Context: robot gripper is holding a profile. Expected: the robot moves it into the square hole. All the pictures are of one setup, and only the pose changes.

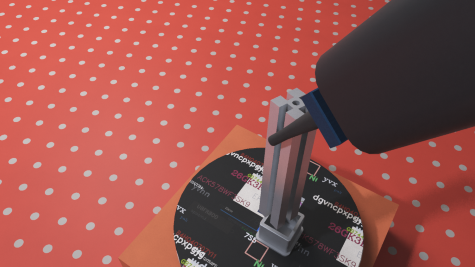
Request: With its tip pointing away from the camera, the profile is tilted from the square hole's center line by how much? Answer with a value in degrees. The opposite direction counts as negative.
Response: -6
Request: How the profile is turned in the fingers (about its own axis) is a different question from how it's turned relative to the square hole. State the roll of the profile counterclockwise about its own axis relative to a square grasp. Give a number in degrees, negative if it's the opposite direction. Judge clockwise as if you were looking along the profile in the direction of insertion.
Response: 0
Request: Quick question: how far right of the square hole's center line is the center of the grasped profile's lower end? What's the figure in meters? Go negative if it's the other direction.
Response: -0.004
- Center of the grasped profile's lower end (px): [278, 213]
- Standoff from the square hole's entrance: 0.013 m

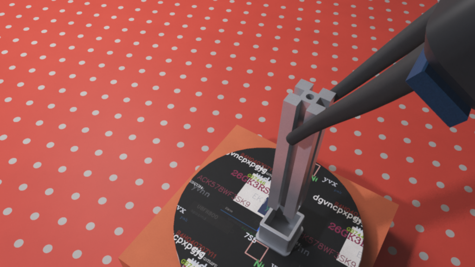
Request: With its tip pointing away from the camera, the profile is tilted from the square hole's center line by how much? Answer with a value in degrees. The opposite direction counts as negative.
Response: 0
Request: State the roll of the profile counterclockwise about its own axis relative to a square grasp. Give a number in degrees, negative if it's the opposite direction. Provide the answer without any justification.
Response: 0
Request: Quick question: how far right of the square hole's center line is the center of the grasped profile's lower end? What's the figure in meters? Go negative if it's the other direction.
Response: 0.000
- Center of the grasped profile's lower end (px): [286, 202]
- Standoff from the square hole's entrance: 0.025 m

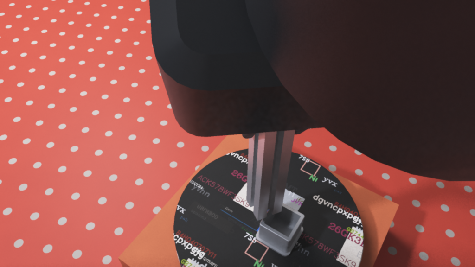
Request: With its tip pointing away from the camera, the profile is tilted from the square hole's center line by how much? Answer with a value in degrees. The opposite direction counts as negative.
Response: -2
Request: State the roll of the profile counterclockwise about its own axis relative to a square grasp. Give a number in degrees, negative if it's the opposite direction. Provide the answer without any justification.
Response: 16
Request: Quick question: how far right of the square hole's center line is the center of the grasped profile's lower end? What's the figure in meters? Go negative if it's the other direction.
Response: -0.016
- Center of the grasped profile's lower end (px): [263, 205]
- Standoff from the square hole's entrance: 0.005 m

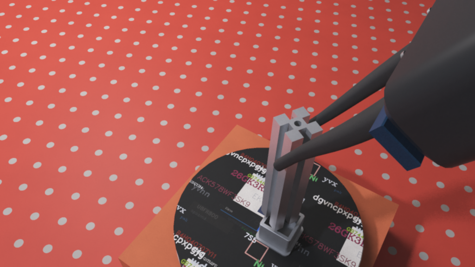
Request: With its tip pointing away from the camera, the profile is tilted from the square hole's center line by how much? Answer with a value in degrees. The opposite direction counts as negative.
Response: 0
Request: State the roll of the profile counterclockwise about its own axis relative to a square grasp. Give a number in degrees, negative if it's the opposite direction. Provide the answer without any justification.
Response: -30
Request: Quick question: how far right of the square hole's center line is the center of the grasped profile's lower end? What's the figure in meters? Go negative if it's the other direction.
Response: -0.003
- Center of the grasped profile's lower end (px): [279, 215]
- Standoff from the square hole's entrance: 0.003 m

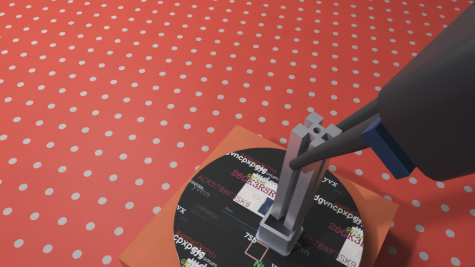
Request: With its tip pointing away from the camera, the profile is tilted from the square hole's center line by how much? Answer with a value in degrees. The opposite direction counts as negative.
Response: 3
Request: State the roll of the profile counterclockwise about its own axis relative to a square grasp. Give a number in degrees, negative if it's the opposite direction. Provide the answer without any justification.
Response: 0
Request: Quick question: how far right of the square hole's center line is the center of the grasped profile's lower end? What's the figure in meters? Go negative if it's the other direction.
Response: 0.004
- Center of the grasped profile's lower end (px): [289, 213]
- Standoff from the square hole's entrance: 0.003 m

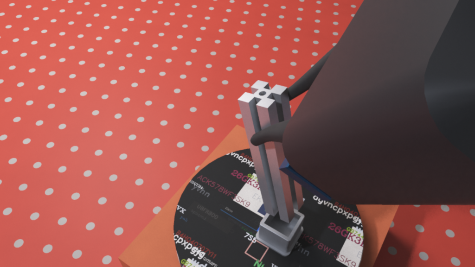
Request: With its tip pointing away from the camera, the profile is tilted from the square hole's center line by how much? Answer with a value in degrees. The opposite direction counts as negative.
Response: -5
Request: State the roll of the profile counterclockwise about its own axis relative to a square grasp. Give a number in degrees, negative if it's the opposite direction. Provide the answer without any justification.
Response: 1
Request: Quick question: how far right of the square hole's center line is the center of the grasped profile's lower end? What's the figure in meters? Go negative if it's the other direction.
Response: 0.000
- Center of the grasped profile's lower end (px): [284, 207]
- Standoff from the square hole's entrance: 0.017 m

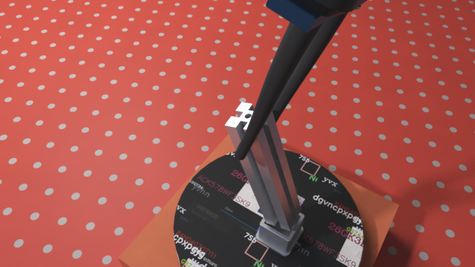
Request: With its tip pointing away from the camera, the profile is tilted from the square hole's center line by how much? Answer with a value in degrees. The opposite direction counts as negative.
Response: -1
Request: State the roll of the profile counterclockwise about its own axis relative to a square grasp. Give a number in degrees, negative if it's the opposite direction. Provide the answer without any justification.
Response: -3
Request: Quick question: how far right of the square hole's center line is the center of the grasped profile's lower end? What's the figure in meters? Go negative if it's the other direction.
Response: 0.000
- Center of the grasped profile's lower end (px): [283, 215]
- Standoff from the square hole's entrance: 0.006 m

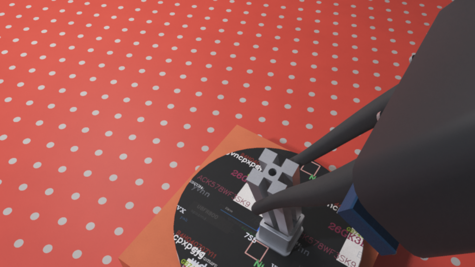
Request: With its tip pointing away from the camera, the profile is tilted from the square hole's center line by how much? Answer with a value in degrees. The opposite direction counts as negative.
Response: 18
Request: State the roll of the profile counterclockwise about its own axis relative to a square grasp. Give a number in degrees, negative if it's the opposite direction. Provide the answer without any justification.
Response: 0
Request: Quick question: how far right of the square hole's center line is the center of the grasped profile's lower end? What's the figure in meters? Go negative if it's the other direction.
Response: 0.000
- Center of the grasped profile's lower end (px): [283, 217]
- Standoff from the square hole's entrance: 0.003 m
